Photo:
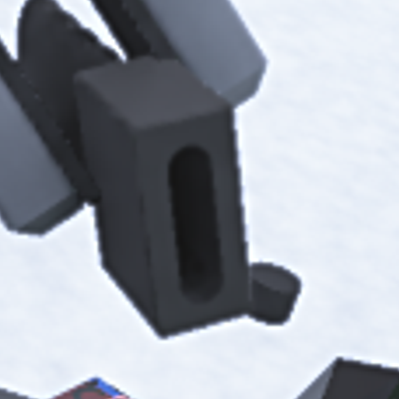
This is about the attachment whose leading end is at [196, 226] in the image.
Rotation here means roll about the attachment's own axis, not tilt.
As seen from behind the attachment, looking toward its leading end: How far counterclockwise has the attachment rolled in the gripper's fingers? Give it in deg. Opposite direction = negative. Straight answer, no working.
21

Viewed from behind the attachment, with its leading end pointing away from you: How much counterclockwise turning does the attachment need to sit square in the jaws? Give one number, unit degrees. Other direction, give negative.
-21

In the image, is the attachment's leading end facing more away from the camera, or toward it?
toward
